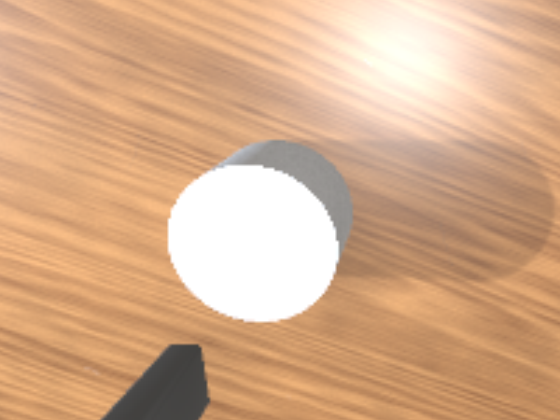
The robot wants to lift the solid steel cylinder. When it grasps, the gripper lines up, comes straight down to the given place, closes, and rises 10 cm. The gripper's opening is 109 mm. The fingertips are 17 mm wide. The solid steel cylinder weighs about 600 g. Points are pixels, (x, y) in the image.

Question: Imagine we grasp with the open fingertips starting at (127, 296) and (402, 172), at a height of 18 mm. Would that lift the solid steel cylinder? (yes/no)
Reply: yes
